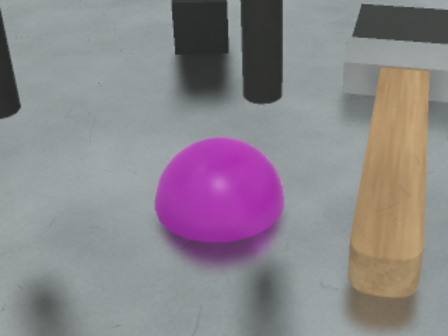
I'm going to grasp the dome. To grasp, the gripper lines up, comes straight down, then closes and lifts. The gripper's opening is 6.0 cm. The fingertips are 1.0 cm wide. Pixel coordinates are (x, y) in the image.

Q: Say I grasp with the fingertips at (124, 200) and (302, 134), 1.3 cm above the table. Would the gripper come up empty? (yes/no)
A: yes
